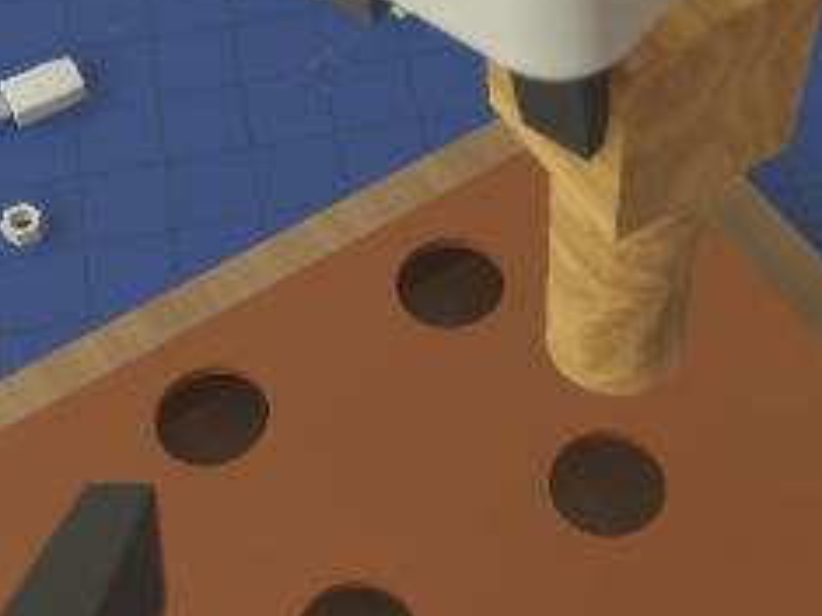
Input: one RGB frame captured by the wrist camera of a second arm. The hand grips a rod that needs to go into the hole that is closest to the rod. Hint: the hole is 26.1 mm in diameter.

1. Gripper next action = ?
Shift the rod 1 mm right and 3 mm away from the camera. Then guide it straight in.
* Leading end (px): x=615, y=335
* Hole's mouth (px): x=608, y=482
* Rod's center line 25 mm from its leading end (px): x=624, y=255
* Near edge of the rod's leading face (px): x=611, y=395
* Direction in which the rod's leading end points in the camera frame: [0.01, 0.55, 0.83]
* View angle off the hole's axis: 27°
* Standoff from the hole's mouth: 65 mm
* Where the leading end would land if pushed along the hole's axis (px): x=604, y=494
